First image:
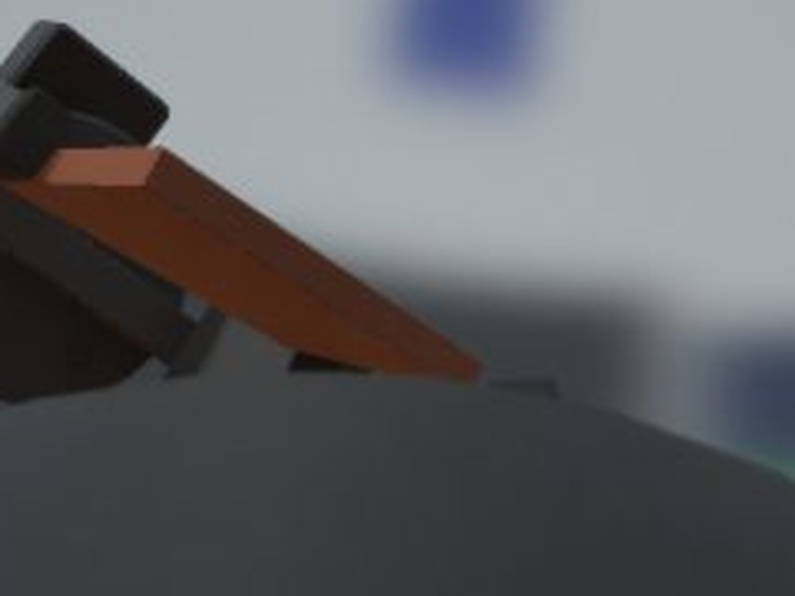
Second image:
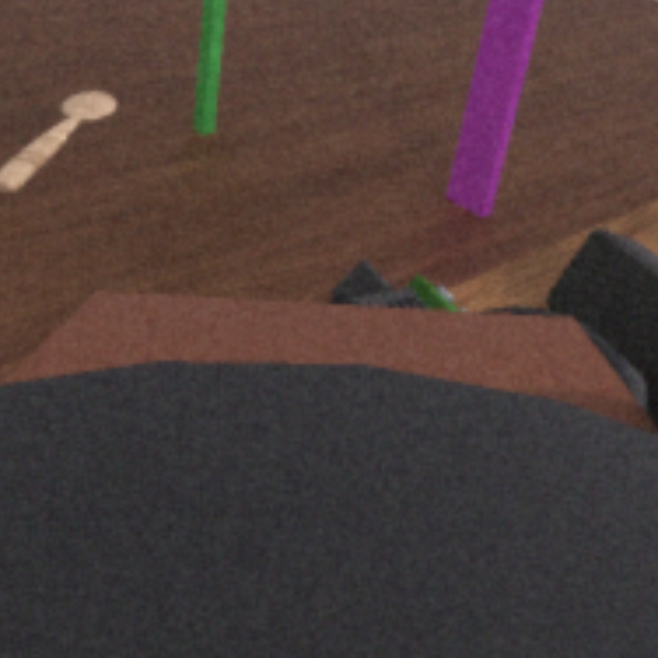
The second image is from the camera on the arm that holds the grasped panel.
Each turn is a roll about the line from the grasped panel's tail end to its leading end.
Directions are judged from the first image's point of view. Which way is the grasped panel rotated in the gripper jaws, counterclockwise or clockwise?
Counterclockwise
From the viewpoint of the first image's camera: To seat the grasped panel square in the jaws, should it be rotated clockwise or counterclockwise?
Clockwise
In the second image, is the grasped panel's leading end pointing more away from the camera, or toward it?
Away
